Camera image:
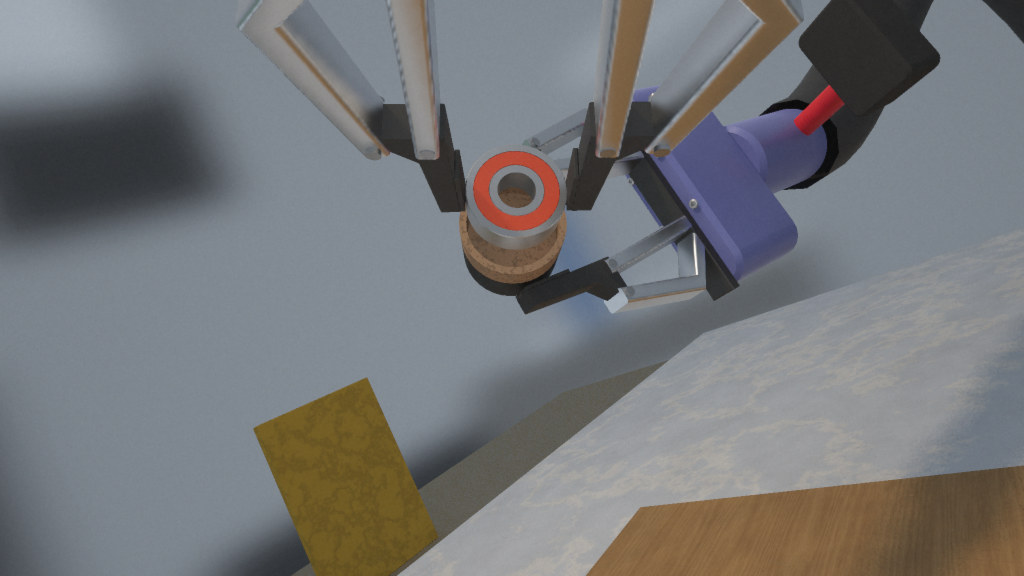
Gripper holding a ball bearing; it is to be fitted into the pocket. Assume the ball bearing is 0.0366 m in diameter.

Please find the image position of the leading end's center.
(514, 204)
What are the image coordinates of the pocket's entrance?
(513, 222)
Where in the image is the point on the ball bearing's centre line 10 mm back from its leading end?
(516, 192)
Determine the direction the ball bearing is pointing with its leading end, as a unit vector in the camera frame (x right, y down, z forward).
[-0.07, 0.26, 0.96]
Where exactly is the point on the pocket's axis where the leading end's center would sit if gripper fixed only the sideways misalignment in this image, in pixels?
(514, 210)
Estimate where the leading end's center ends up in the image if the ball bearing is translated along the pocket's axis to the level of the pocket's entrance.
(513, 216)
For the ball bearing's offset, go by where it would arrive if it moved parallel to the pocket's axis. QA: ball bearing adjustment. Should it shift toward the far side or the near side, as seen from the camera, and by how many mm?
Near side, 2.5 mm
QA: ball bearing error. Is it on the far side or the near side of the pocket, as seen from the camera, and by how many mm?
Far side, 2.5 mm
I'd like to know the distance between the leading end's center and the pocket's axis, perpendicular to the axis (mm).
2.5
